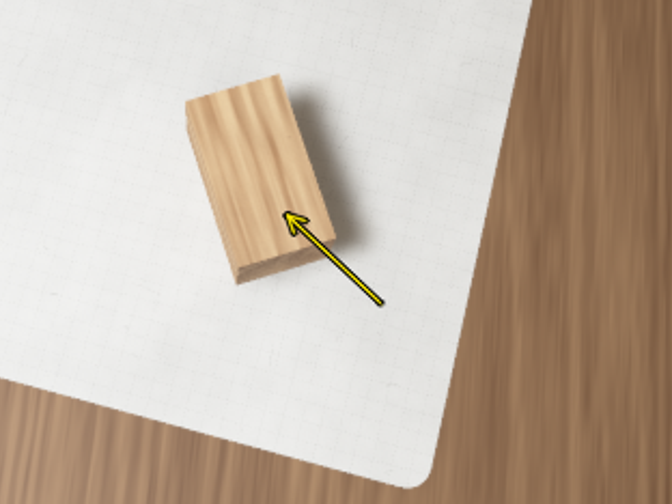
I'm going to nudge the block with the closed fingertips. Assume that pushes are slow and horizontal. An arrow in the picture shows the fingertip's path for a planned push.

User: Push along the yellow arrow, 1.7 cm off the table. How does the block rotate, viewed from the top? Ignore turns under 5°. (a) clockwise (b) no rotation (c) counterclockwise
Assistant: b
